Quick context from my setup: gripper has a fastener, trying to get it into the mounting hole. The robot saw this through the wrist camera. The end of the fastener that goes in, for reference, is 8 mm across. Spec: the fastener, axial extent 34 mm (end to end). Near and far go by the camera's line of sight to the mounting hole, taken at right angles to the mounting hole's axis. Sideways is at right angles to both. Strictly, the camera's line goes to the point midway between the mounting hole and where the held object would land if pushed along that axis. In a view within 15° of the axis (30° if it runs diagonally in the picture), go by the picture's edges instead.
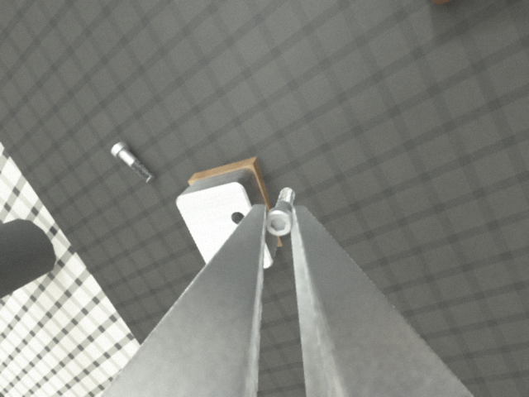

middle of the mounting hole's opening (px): (238, 218)
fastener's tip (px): (287, 194)
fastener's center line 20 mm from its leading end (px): (282, 210)
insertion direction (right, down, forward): [0.22, -0.46, 0.86]
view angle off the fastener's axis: 24°
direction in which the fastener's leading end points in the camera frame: [0.21, -0.41, 0.89]
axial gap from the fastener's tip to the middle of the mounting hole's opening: 2.5 mm
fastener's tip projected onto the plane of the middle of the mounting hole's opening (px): (288, 192)
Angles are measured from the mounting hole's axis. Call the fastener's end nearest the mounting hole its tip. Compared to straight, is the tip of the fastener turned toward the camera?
No
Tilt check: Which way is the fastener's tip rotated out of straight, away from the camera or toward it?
The tip is rotated 3° away from the camera.
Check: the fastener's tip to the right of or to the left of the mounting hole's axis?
right
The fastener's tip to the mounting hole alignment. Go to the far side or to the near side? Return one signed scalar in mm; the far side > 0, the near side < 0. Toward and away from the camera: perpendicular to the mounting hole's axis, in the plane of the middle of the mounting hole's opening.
29.7
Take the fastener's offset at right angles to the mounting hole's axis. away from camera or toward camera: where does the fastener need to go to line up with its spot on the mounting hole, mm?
away from camera, 29.7 mm
